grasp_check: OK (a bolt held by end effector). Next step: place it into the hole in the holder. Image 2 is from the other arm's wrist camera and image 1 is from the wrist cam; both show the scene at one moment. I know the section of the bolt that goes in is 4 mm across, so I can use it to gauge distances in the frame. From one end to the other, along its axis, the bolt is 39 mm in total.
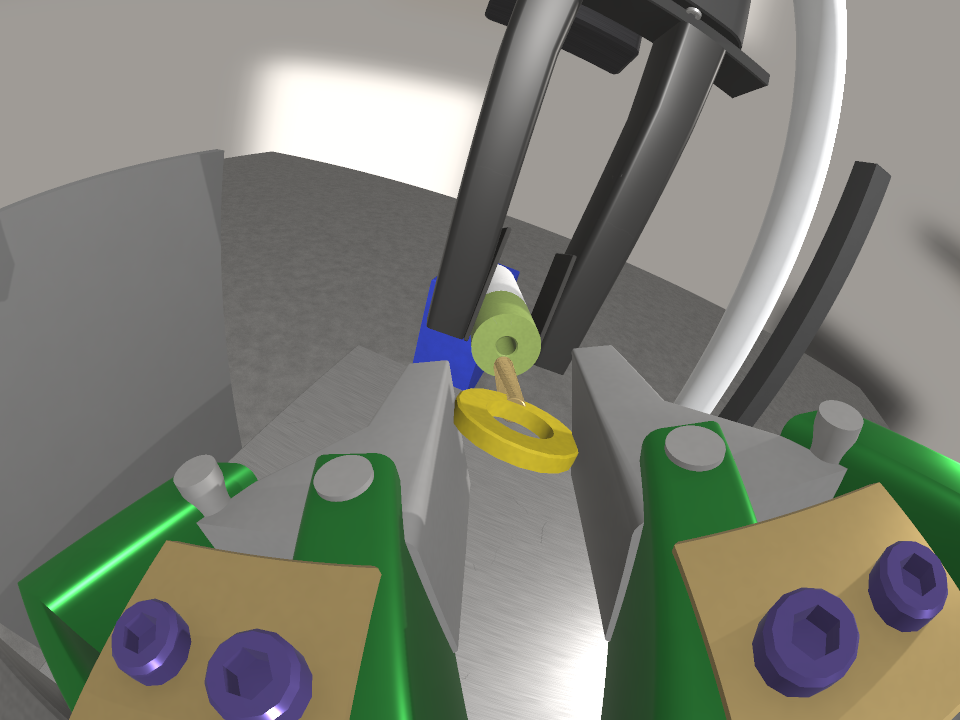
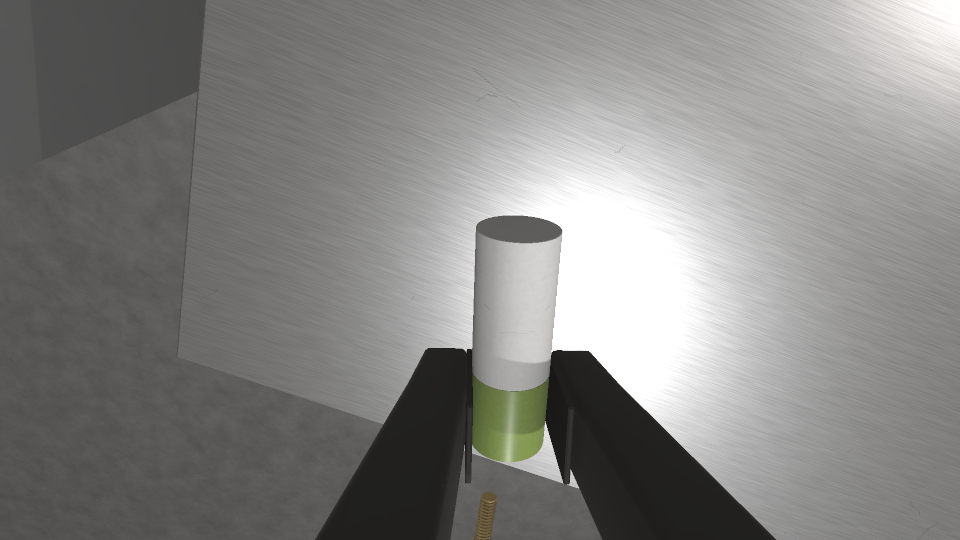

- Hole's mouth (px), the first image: (506, 346)
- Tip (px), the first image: (503, 365)
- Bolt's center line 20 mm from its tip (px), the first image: (510, 399)
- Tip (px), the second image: (489, 496)
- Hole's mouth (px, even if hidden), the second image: (506, 436)
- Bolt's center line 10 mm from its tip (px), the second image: (483, 533)
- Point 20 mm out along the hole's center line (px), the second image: (502, 502)
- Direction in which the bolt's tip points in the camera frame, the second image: [0.14, -0.97, -0.20]
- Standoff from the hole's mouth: 15.9 mm
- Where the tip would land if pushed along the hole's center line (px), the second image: (492, 442)
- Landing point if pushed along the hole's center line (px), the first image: (497, 334)
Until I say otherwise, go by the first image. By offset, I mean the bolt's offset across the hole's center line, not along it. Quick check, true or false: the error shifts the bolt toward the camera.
True
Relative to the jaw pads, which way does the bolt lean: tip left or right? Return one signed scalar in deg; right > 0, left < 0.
-3
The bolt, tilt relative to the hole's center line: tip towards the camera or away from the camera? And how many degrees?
12° away
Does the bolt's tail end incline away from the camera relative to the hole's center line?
No
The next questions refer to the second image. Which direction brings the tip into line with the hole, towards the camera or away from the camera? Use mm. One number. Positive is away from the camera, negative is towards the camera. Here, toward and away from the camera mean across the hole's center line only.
+2.5
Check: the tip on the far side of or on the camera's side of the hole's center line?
Camera's side
